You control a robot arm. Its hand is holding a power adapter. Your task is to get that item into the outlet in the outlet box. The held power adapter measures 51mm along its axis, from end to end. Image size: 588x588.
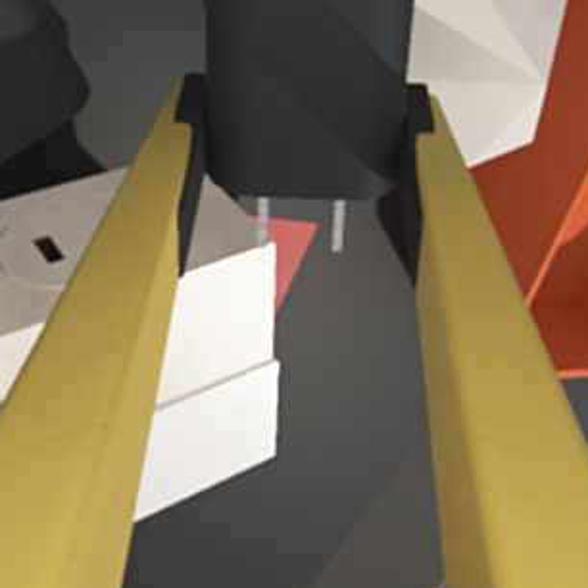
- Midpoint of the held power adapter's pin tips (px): (299, 240)
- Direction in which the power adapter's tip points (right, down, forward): [-0.05, 0.88, 0.47]
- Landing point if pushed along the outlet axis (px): (299, 247)
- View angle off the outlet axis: 55°
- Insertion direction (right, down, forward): [-0.05, 0.88, 0.47]
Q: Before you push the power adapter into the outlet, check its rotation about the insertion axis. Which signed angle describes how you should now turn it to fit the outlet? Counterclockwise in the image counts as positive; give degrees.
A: +34°
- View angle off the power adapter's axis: 54°
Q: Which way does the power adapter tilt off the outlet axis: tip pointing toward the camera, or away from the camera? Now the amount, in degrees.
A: 0°
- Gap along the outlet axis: 1.5 mm
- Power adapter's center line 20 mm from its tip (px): (304, 140)
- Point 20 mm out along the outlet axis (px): (76, 137)
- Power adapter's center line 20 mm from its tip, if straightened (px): (304, 140)
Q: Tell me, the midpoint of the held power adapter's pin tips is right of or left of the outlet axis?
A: Right
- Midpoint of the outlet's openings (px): (84, 238)
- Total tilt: 0°
